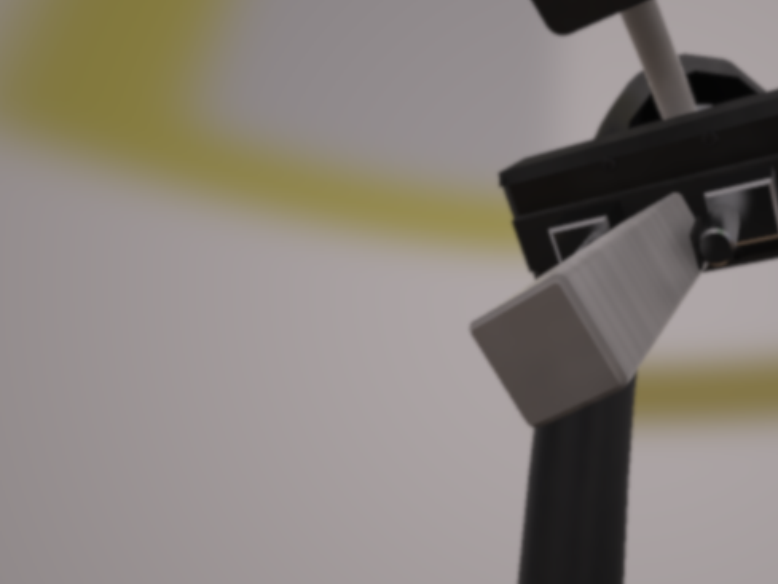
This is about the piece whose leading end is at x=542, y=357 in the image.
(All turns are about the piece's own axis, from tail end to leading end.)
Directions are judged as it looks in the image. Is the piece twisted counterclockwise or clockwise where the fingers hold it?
counterclockwise
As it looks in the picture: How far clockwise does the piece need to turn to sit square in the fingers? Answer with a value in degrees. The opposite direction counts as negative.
17
